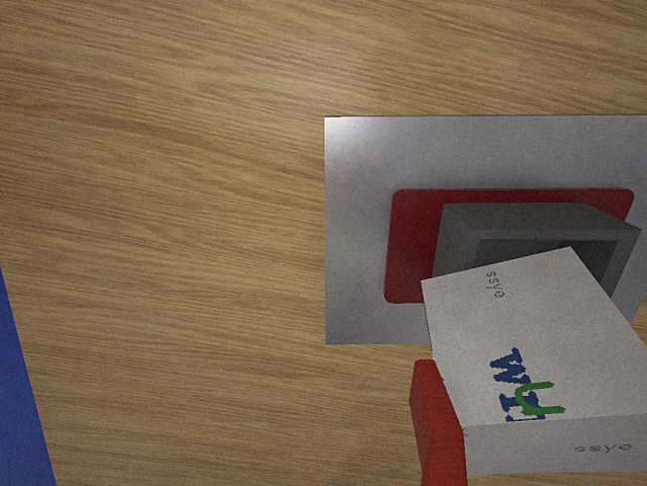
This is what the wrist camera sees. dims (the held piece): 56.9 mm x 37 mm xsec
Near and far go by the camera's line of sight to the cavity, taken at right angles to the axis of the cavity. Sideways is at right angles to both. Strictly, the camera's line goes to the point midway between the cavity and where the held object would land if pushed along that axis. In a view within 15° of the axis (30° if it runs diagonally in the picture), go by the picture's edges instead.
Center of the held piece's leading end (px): (496, 294)
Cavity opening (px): (539, 282)
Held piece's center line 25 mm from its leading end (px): (515, 342)
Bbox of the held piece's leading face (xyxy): [420, 246, 572, 331]
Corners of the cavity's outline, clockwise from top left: (482, 243), (622, 242), (589, 317), (465, 318)
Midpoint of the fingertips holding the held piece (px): (528, 381)
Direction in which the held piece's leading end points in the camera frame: [0.12, -0.61, 0.78]
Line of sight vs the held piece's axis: 49°
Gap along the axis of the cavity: 8.4 mm
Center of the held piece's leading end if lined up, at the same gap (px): (550, 293)
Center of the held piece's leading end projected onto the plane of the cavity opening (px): (487, 283)

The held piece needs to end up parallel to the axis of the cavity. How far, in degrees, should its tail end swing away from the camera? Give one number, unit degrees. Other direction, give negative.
-3

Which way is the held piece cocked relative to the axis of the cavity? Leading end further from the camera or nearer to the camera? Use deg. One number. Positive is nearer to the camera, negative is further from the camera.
+3

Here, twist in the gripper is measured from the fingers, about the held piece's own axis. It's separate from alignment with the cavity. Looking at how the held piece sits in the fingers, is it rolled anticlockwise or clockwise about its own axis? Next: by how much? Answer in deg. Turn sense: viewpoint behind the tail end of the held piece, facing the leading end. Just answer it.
25° anticlockwise

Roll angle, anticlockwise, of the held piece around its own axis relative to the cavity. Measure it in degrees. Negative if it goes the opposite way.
+24

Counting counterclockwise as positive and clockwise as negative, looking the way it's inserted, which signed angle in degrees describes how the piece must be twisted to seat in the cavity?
-24°

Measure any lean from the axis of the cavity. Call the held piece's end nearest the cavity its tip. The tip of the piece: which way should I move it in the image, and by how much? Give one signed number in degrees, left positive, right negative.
14°
